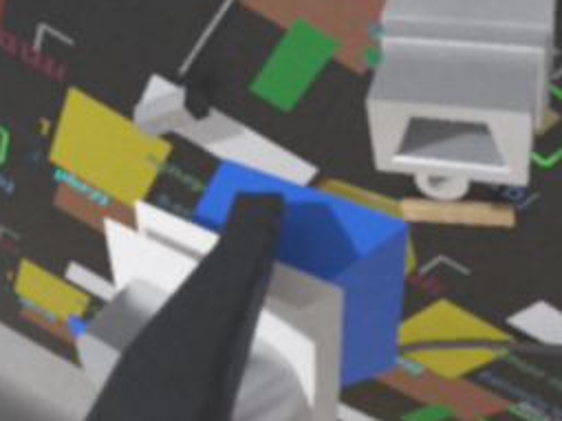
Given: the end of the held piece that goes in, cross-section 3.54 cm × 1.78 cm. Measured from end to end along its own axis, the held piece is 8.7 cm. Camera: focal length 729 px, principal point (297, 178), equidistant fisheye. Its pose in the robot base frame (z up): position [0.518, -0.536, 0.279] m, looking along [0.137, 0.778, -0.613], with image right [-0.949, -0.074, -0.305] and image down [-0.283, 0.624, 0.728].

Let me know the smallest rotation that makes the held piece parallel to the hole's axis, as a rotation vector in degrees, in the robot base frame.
[-15, -21, 0]

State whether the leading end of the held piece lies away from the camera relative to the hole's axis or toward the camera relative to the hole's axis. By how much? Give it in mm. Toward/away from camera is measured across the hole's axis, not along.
7.0 mm away

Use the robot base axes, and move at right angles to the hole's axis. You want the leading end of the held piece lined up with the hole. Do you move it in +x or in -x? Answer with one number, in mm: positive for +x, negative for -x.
-17.7

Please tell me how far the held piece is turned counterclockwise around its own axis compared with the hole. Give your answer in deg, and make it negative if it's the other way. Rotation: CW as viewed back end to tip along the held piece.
-1

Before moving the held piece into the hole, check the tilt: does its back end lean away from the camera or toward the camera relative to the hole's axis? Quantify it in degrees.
16 degrees toward

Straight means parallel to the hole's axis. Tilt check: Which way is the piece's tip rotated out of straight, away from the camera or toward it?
The tip is rotated 16° away from the camera.

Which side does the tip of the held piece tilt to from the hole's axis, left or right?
Right

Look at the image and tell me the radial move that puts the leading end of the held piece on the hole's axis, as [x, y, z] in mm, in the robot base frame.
[-17.7, -7.2, 0.0]
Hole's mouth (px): (449, 143)
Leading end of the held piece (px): (365, 217)
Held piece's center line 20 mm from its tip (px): (326, 250)
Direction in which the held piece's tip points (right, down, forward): [0.59, -0.40, 0.71]
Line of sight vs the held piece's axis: 43 degrees
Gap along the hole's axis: 30.3 mm
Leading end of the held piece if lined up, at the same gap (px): (430, 220)
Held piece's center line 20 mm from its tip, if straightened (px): (346, 273)
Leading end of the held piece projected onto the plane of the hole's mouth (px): (389, 142)
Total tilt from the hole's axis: 26 degrees
